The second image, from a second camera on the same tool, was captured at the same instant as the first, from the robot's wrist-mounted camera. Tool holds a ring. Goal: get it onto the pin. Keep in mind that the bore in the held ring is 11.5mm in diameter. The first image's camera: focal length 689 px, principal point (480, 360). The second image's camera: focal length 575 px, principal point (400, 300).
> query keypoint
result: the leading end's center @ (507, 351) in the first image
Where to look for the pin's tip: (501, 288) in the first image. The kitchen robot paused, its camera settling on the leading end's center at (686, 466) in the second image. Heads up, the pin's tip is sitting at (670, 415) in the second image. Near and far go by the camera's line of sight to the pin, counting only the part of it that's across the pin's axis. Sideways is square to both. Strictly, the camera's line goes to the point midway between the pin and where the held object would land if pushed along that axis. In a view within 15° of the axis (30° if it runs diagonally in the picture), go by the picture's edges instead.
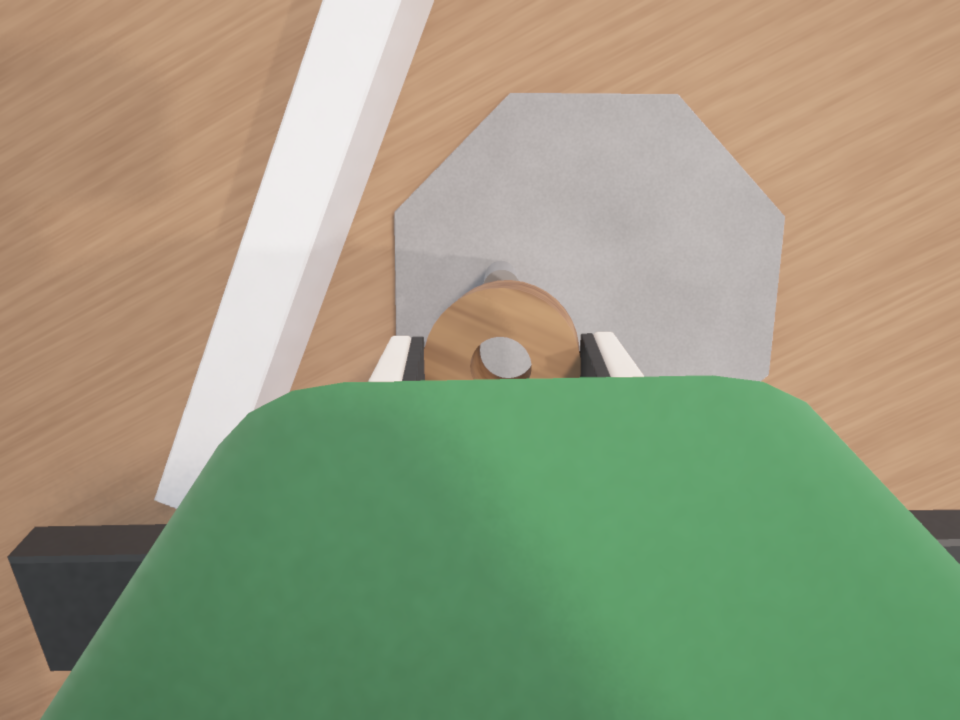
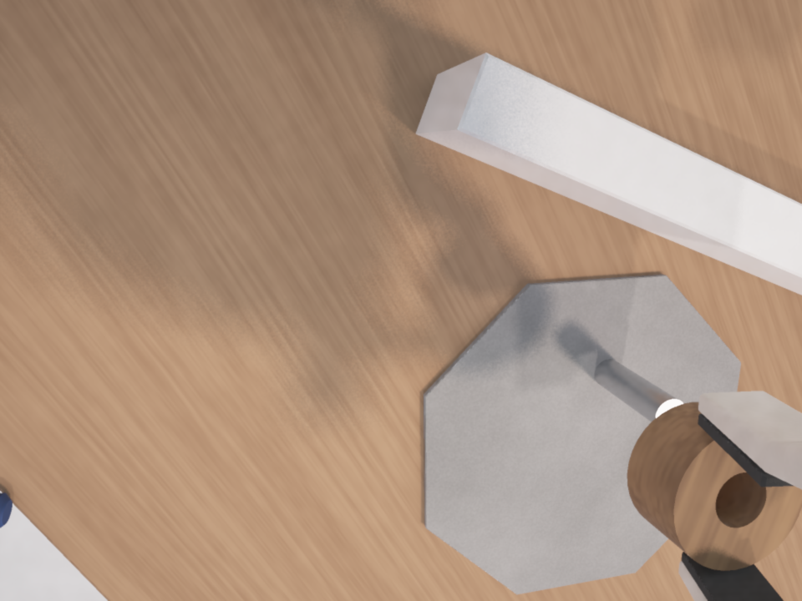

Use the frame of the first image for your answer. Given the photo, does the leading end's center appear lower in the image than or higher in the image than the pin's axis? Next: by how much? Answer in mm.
10.8 mm lower

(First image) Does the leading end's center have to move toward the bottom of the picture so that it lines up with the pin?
no

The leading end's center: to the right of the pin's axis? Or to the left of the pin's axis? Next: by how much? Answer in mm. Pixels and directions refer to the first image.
1.2 mm right

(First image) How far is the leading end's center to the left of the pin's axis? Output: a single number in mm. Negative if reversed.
-1.2

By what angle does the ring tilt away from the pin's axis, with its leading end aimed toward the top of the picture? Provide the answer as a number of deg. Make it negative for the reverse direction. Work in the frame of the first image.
0
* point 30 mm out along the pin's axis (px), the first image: (502, 305)
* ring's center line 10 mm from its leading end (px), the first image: (503, 361)
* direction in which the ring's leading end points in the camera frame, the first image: [0.12, -0.21, 0.97]
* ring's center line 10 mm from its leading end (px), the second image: (720, 487)
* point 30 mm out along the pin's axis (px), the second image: (766, 479)
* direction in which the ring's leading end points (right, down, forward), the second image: [-0.21, -0.15, 0.97]
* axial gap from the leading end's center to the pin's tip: 20.1 mm
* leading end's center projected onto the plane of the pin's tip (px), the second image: (632, 424)
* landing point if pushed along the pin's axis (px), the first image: (506, 334)

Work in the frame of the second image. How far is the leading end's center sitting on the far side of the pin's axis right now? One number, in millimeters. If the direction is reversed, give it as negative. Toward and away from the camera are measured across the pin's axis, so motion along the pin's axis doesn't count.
-7.8

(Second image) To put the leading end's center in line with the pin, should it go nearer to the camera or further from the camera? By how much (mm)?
7.8 mm further

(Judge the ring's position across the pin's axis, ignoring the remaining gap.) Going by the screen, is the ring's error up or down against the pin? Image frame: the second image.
The error is down on the screen.

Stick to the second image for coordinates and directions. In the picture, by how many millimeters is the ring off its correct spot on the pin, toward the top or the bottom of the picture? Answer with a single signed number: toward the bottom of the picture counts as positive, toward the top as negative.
+7.6 mm

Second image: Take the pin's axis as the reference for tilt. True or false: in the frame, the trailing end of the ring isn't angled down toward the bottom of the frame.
True

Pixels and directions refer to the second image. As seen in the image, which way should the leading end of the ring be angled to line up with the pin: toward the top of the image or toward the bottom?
top
